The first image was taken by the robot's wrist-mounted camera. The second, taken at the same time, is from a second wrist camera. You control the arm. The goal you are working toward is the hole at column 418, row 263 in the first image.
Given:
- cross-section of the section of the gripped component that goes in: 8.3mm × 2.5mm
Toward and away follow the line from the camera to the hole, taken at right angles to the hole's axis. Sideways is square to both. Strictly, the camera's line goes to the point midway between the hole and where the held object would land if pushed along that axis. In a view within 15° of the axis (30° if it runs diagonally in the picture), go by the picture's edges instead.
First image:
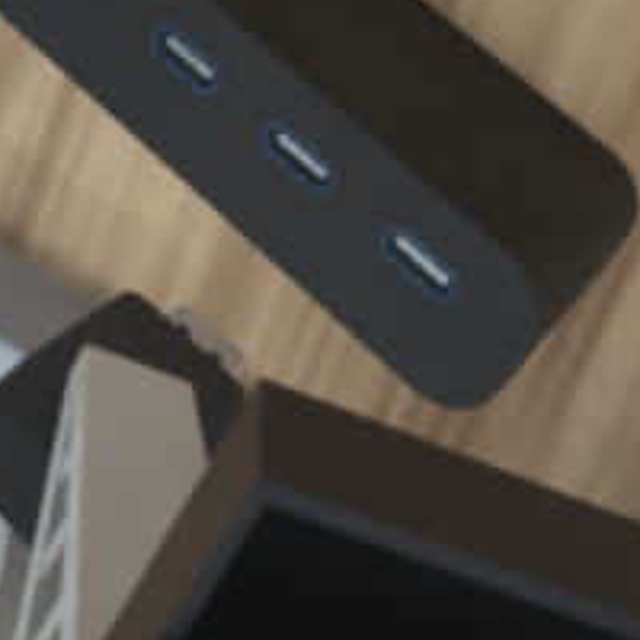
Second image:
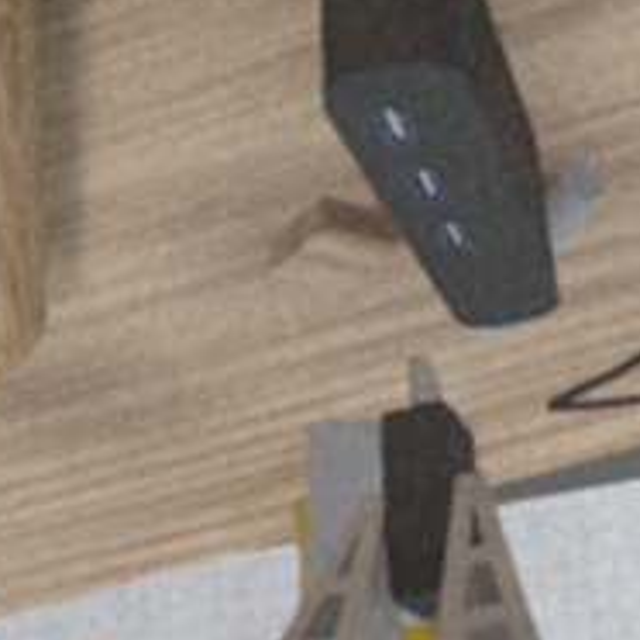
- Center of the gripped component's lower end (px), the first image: x=212, y=338
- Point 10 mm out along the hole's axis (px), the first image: x=377, y=299
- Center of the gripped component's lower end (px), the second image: x=424, y=367
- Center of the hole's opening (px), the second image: x=395, y=128
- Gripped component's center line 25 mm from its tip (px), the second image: x=438, y=580
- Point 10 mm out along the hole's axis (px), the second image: x=398, y=191
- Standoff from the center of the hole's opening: 31.8 mm
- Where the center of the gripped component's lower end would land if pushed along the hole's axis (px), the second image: x=409, y=153
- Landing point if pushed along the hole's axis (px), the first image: x=367, y=219
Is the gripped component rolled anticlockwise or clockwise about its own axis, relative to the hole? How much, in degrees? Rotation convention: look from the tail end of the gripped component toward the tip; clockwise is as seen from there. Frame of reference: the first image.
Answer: Anticlockwise, 2°
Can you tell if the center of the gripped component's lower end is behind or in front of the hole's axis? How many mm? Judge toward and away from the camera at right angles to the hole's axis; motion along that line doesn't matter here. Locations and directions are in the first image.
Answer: Behind, 1.8 mm
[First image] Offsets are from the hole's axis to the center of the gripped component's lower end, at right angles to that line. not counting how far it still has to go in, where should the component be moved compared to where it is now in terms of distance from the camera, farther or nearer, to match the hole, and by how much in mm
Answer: nearer, 1.8 mm
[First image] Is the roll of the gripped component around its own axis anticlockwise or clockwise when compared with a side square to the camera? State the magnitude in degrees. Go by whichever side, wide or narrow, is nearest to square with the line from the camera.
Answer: Anticlockwise, 18°
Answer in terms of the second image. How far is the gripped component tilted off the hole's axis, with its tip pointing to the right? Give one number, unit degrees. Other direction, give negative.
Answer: 0
